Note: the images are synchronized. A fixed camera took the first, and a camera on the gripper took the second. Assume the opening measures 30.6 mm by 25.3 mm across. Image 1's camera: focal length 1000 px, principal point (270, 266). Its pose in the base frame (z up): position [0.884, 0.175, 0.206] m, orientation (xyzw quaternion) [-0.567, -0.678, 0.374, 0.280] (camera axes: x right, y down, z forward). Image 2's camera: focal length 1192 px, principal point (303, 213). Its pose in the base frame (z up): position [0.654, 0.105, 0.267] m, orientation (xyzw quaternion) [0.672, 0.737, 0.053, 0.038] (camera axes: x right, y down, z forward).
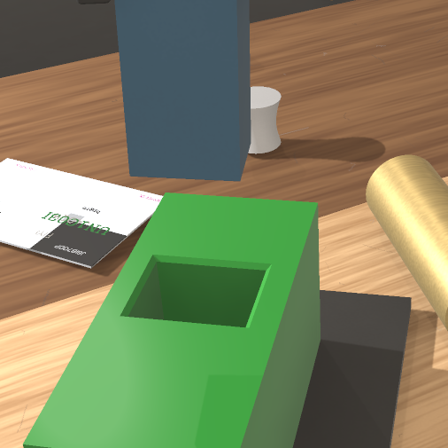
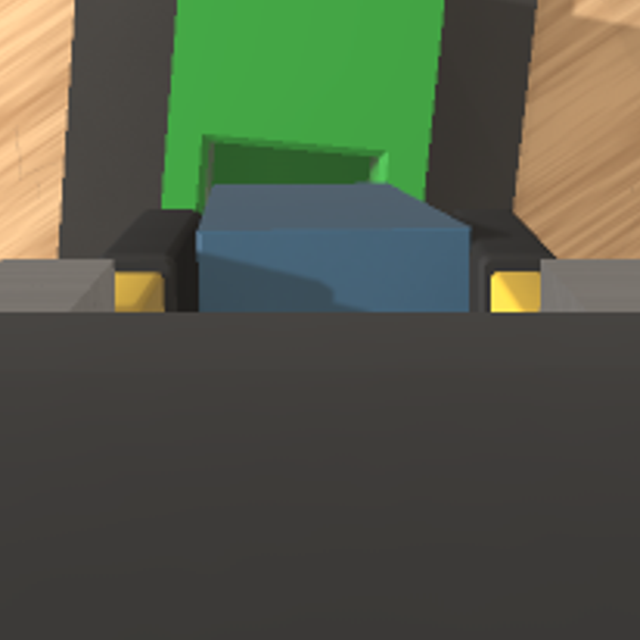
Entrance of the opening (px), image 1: (198, 289)
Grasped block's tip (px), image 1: (192, 159)
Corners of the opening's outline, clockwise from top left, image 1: (156, 257), (266, 266), (245, 324), (126, 313)
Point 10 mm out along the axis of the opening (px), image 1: (194, 256)
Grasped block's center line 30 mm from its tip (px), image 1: (186, 37)
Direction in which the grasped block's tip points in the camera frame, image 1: [0.00, 0.84, 0.54]
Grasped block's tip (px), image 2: (301, 253)
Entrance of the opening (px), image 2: (288, 220)
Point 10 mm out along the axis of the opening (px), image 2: (288, 228)
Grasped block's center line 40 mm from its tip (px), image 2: (319, 297)
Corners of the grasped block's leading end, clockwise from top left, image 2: (212, 184), (387, 182), (387, 320), (214, 323)
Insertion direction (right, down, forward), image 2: [-0.02, -0.13, 0.99]
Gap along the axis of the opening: 38 mm
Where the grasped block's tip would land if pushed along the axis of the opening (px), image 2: (298, 219)
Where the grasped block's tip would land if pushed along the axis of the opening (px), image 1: (205, 288)
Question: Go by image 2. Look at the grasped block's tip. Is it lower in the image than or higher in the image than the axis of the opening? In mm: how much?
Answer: 0 mm
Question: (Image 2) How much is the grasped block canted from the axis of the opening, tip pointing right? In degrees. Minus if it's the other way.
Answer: -2
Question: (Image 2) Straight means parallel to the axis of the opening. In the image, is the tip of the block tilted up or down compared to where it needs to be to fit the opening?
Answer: down
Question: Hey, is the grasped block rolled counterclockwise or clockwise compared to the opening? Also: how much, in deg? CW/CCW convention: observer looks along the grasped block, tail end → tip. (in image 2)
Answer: Counterclockwise, 6°
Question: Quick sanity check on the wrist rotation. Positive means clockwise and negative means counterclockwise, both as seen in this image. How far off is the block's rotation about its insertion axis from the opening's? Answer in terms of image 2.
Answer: -6°
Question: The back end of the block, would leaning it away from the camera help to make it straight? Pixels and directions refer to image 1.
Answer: No
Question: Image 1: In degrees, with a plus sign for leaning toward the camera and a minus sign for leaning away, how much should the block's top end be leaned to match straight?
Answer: +2°
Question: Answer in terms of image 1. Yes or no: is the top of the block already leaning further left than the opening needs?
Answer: no
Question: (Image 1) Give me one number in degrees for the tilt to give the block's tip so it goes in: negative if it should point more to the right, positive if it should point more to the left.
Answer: -3°
